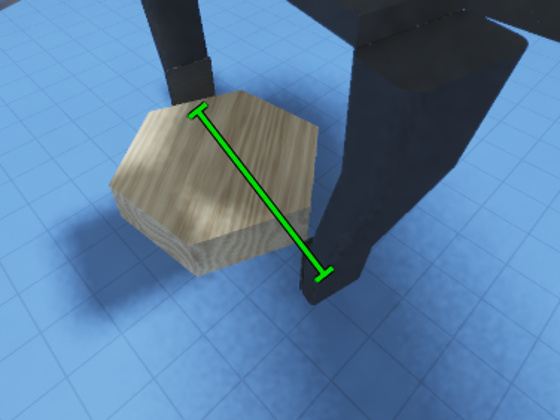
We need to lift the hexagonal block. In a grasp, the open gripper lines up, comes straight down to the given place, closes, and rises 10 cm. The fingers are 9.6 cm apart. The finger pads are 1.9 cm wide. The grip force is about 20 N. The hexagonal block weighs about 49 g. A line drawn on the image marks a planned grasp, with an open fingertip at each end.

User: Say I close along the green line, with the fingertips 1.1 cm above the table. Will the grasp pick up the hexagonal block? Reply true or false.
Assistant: true
